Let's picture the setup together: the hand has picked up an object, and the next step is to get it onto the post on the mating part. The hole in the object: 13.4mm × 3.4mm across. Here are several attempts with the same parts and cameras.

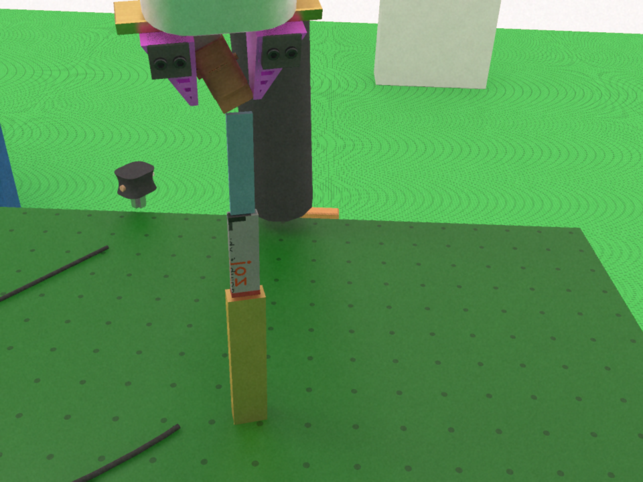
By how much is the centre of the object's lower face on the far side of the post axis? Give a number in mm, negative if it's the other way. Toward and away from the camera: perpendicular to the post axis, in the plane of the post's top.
-0.1
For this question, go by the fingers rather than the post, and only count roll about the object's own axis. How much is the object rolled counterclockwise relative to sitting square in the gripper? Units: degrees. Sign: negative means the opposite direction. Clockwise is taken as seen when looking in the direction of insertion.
-1.3
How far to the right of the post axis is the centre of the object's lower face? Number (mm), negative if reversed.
0.0
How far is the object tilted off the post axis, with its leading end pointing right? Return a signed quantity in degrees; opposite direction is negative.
26.5
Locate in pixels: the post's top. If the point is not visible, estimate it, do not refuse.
x=239, y=113
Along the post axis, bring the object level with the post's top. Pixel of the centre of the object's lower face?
x=239, y=113

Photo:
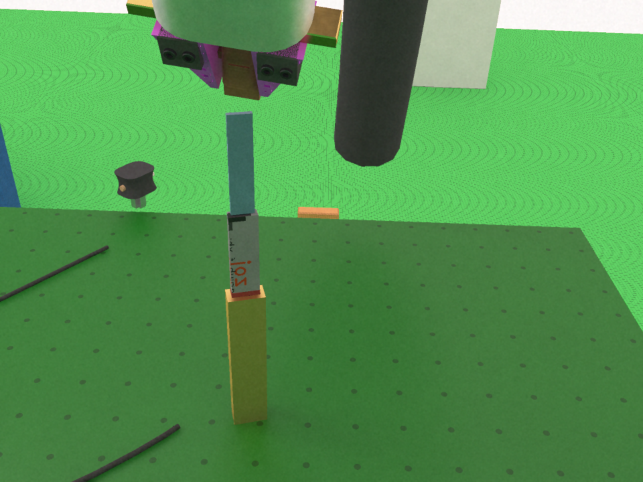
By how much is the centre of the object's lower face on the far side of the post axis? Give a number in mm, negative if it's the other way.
-1.4
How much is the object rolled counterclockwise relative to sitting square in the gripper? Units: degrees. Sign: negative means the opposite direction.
0.0
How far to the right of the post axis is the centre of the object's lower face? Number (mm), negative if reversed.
2.3
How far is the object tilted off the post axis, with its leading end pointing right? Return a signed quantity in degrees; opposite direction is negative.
-1.2
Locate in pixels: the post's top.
x=239, y=113
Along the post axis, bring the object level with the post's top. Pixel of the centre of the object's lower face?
x=243, y=114
